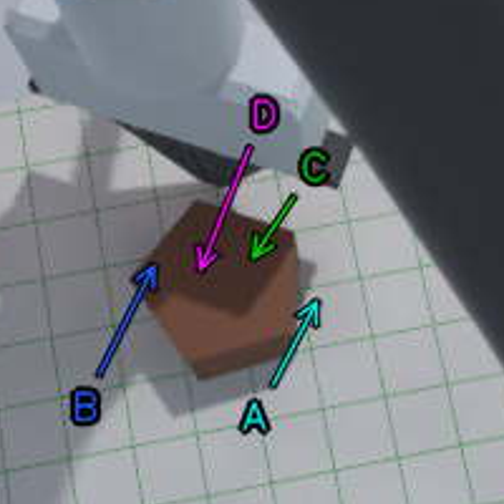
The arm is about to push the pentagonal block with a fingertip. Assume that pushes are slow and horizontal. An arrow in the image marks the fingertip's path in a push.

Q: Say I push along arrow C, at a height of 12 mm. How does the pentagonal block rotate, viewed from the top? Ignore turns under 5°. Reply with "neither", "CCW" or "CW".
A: neither
